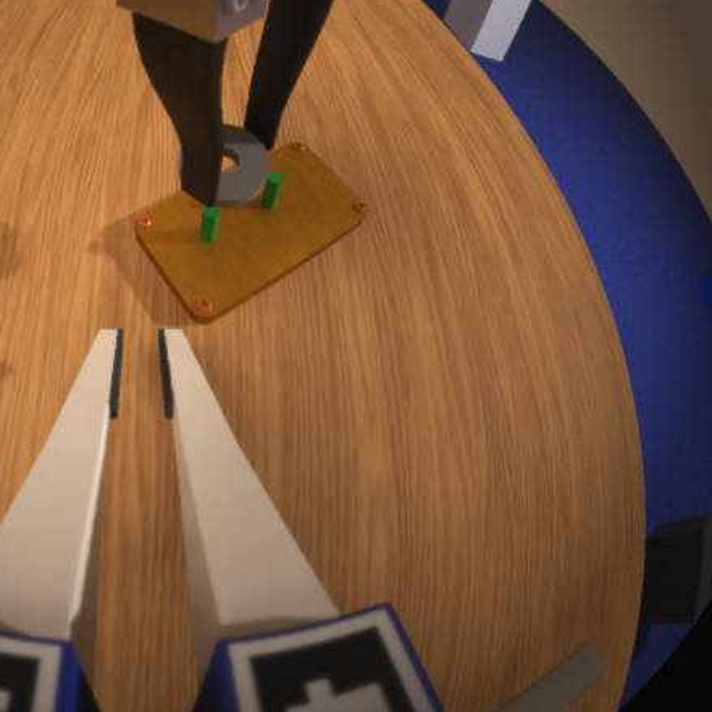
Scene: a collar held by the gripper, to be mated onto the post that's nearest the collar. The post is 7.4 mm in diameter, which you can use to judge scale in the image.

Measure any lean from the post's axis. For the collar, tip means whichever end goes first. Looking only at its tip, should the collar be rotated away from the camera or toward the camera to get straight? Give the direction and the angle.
Toward the camera, 11°
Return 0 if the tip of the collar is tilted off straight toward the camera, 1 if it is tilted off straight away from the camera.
1
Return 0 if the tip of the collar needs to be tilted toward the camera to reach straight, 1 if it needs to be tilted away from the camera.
0
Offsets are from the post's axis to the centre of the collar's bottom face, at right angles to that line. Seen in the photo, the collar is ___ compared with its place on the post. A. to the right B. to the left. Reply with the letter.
A
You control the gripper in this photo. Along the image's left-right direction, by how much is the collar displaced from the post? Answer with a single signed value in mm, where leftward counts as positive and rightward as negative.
-1.8 mm
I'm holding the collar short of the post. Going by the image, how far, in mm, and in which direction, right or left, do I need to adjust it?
1.8 mm, left
